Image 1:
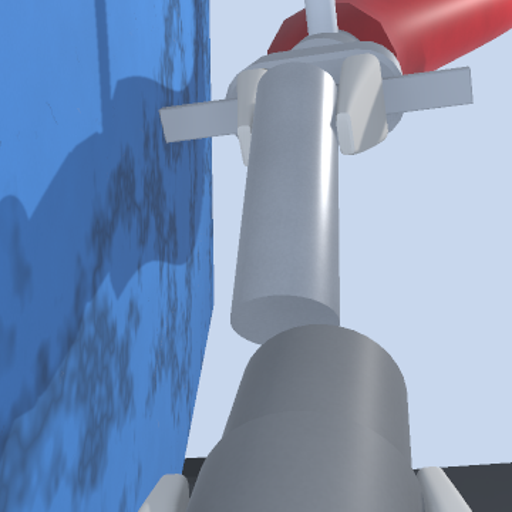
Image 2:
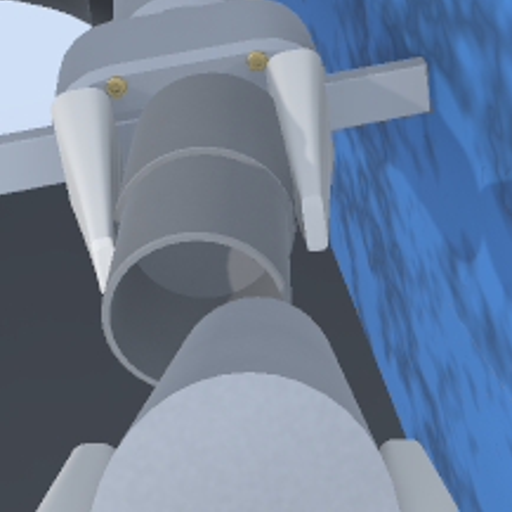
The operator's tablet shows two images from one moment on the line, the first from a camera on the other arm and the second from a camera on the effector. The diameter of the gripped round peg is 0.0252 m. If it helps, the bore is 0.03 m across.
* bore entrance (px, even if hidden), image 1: [323, 396]
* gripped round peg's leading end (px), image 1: [285, 323]
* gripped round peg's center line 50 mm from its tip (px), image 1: [293, 162]
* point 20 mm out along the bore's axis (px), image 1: [331, 340]
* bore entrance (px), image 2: [197, 316]
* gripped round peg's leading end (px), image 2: [255, 384]
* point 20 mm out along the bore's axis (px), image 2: [189, 398]
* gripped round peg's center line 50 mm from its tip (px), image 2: [250, 458]
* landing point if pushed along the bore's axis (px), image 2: [256, 294]
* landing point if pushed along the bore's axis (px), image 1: [269, 382]

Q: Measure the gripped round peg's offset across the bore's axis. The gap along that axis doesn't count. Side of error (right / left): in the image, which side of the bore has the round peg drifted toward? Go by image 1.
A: Left

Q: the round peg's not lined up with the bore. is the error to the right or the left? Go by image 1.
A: to the left

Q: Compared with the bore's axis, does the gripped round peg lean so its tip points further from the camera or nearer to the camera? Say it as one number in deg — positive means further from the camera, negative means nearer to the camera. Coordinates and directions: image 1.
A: +30

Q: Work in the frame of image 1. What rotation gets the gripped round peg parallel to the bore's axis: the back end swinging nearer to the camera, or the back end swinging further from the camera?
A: further

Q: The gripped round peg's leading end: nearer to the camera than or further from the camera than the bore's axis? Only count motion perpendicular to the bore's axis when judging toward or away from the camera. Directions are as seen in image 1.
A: nearer

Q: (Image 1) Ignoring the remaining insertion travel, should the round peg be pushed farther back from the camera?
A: Yes.

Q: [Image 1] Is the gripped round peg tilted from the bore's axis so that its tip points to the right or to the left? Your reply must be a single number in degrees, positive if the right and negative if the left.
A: +9
